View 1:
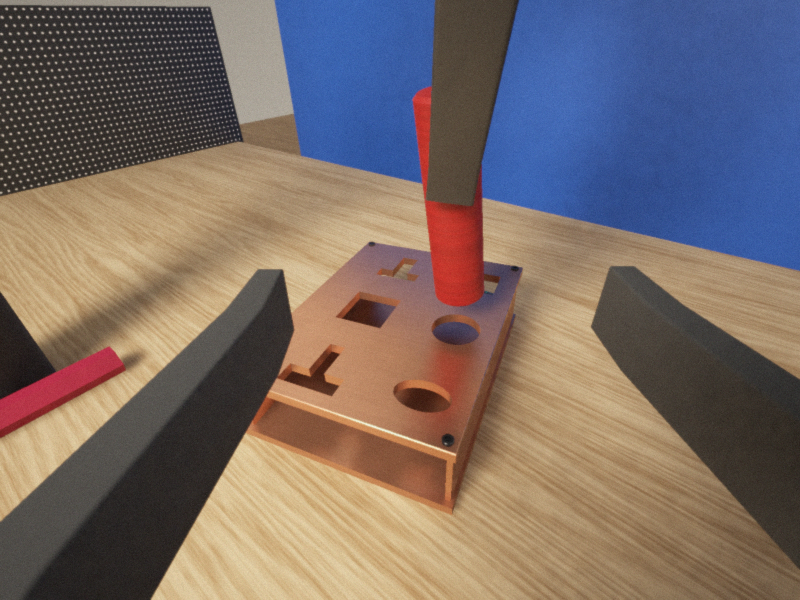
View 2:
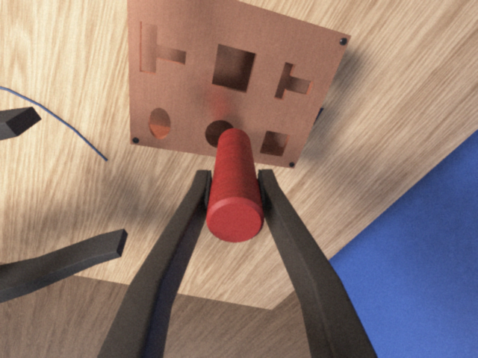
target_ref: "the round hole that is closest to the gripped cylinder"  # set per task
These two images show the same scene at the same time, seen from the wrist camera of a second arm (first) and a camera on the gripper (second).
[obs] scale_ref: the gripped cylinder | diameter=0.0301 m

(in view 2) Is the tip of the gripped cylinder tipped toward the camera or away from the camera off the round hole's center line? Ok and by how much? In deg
6° away
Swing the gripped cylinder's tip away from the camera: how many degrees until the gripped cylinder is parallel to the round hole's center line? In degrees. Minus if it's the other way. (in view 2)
-6
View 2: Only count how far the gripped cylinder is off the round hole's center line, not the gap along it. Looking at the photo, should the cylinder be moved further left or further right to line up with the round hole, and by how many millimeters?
Further left, 12.1 mm
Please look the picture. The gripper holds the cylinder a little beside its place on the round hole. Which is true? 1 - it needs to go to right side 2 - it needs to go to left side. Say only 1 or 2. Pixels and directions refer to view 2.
2
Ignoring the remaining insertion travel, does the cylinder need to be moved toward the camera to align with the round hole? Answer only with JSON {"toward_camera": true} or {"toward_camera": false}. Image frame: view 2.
{"toward_camera": true}
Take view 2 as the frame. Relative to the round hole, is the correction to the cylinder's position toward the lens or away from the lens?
Toward the lens
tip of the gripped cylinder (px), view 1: [459, 293]
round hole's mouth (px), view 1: [455, 328]
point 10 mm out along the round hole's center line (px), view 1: [456, 316]
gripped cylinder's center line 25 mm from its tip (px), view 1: [457, 259]
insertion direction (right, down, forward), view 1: [0.03, 0.83, 0.56]
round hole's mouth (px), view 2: [220, 134]
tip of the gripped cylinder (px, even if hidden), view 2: [234, 143]
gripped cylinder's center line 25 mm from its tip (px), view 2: [234, 153]
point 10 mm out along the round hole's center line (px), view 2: [220, 138]
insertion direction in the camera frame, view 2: [-0.11, -0.57, 0.81]
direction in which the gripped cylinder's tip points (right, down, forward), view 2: [-0.02, -0.49, 0.87]
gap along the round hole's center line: 18.7 mm
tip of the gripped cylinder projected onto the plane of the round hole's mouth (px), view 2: [232, 134]
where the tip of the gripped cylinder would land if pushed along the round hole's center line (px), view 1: [458, 317]
